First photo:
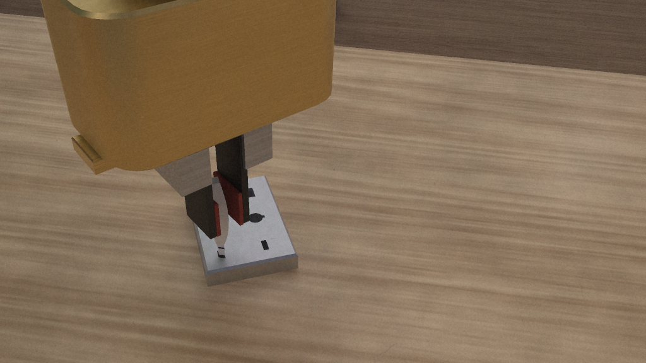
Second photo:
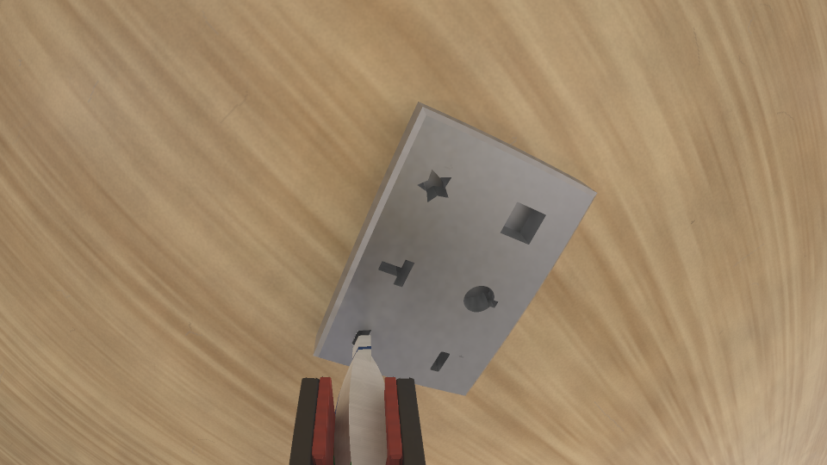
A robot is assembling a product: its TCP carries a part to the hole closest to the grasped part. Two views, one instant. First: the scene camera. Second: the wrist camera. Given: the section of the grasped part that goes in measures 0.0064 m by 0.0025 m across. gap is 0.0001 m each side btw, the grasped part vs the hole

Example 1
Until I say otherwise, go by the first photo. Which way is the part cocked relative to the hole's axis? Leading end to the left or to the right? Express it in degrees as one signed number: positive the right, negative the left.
0

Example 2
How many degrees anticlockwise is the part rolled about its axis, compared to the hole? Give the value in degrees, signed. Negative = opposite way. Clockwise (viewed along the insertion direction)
0

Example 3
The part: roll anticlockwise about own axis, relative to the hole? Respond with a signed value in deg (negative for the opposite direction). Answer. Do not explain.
0

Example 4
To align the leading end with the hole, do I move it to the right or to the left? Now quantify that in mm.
0 mm
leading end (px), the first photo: (220, 251)
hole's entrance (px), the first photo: (221, 253)
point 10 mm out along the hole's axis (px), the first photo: (219, 237)
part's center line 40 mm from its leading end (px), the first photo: (214, 182)
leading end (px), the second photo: (360, 343)
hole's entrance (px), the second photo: (360, 339)
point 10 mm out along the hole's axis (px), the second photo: (360, 368)
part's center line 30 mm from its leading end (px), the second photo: (360, 449)
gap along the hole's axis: 1 mm
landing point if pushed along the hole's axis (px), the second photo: (360, 339)
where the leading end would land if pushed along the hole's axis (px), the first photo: (221, 253)
